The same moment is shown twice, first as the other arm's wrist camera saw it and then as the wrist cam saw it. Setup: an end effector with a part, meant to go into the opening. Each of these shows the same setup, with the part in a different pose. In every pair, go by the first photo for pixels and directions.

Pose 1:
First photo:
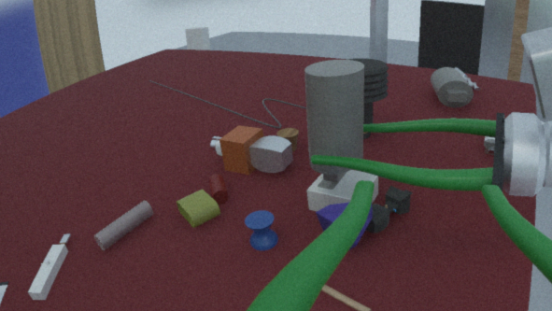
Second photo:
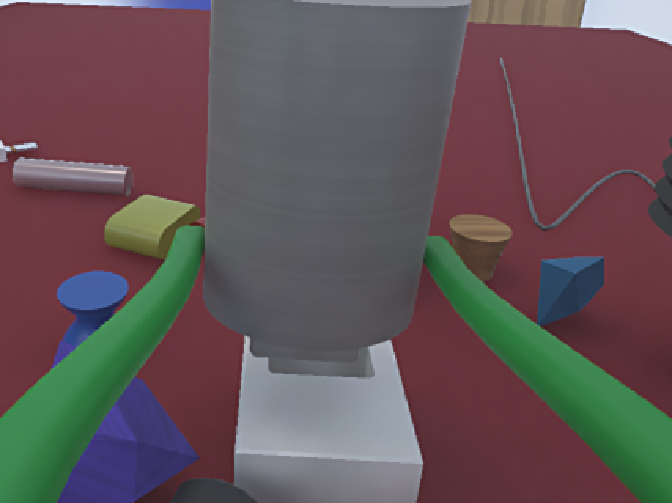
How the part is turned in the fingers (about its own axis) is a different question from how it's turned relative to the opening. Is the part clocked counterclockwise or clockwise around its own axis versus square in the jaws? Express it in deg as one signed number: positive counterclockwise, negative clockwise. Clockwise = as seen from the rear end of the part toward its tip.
0
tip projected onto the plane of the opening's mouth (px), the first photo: (338, 184)

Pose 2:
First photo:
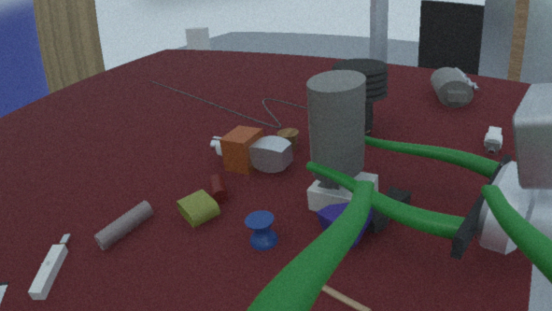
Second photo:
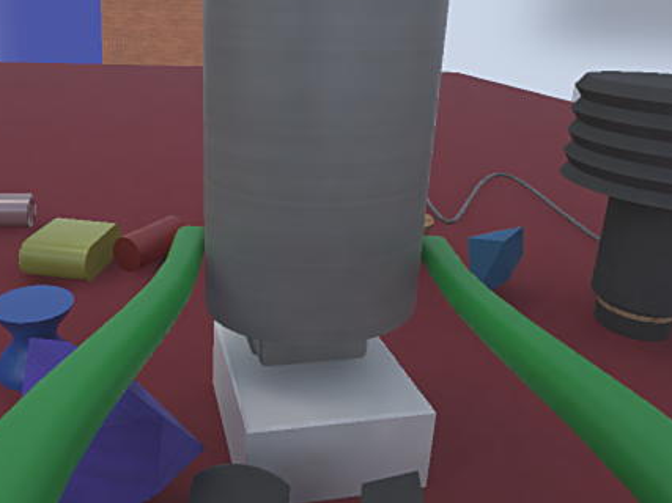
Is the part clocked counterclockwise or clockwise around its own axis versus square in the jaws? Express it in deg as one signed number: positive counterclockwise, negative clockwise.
11
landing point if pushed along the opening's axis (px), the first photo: (338, 180)

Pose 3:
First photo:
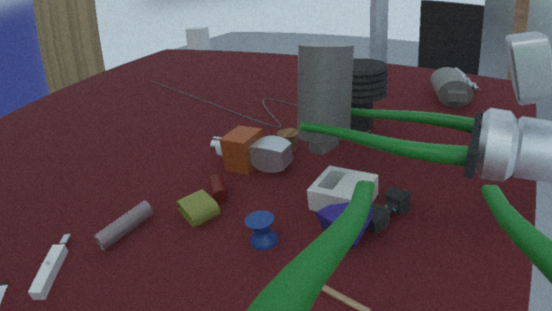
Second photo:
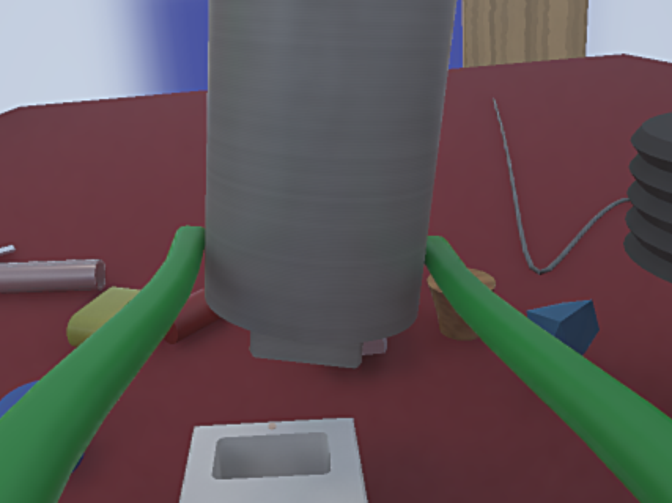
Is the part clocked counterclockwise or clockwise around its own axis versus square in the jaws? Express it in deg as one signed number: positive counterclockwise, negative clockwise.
-7
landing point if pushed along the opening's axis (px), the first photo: (325, 171)

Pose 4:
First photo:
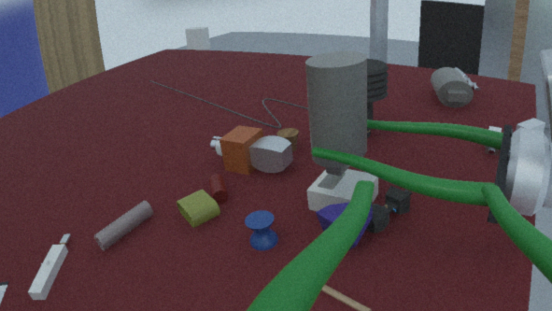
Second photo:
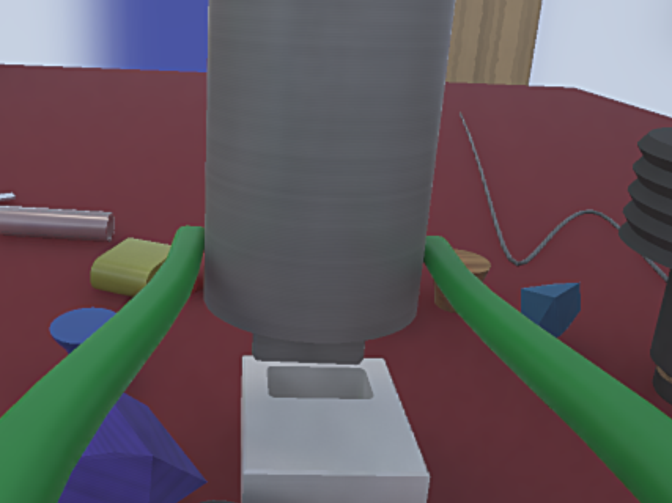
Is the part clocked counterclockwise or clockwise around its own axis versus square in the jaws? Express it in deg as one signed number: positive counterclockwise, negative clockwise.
0
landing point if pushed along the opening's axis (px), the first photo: (341, 185)
